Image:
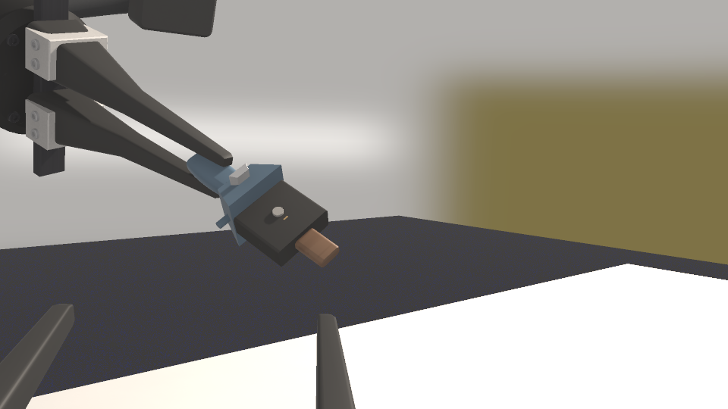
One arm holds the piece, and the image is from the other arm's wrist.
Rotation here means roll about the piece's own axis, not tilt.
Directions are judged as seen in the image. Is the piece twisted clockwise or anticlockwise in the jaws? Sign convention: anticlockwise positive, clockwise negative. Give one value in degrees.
+27

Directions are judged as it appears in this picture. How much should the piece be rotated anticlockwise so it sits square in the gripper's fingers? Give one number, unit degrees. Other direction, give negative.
-27

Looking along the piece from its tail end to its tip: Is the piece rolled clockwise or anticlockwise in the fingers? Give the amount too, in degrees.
clockwise, 27°

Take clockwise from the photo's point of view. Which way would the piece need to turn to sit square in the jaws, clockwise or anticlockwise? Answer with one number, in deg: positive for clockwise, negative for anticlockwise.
+27
